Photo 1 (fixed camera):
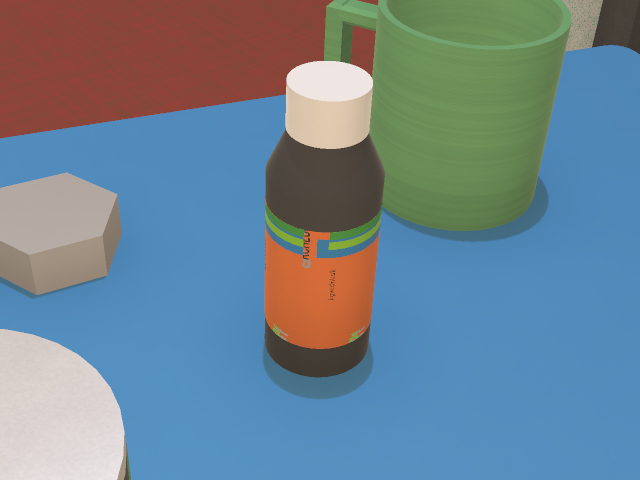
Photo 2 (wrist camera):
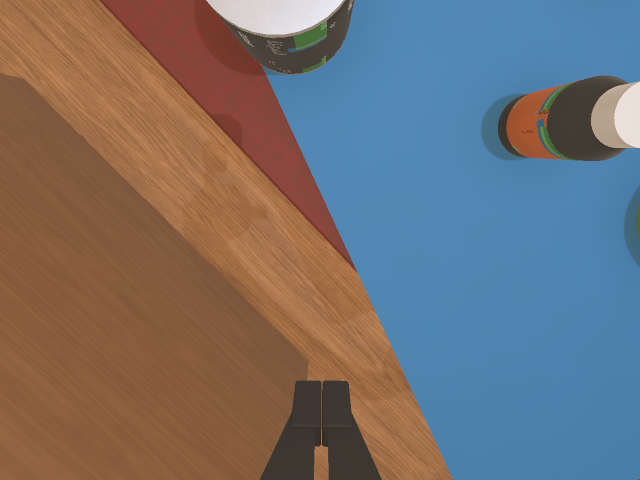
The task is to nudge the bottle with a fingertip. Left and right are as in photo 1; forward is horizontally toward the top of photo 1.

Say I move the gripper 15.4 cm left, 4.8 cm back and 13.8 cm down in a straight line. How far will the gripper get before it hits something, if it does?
About 17.5 cm
